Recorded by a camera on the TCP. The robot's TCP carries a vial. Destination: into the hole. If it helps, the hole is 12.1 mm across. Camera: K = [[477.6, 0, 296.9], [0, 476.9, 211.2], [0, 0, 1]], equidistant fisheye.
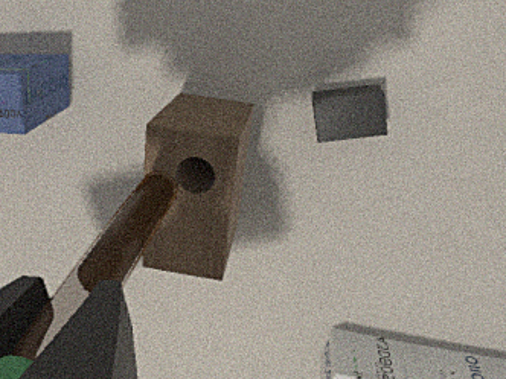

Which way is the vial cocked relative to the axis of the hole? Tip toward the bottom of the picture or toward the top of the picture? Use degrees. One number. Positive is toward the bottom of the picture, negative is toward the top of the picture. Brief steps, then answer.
Tip at [160, 186]
50 mm back along its center line: [95, 283]
If it were straight, that would be at [96, 288]
The difference has a component of 5.0 px toward the top of the picture
At about 4.16 px/mm, that's 5.0 / 4.16 = 1.2 mm
Its tail end leans asin(1.2 / 50) = 1° that way, so its tip points toward the bottom of the picture
Final answer: 1
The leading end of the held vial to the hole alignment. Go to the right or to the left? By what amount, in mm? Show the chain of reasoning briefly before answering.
Tip at [160, 186], hole at [195, 175]
Gap along the axis ≈ 6.9 mm
Pushed straight in, it lands at [166, 177]
Its miss has a component of 28.9 px to the left
Scale that way ≈ 3.18 px/mm
Offset = 28.9 / 3.18 = 9.1 mm
Final answer: 9.1 mm right
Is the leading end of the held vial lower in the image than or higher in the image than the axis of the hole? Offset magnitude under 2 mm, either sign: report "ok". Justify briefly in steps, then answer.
Tip at [160, 186], hole at [195, 175]
Gap along the axis ≈ 6.9 mm
Pushed straight in, it lands at [166, 177]
Its miss has a component of 1.8 px toward the bottom of the picture
Scale that way ≈ 3.07 px/mm
Offset = 1.8 / 3.07 = 0.6 mm
Final answer: ok
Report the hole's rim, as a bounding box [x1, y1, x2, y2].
[176, 156, 215, 193]
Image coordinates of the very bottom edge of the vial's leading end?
[162, 202]
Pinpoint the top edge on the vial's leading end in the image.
[158, 170]
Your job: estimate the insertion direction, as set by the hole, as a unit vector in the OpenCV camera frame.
[0.02, -0.45, 0.89]
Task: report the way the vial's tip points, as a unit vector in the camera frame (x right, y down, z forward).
[0.02, -0.43, 0.90]
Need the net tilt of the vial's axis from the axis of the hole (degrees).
1
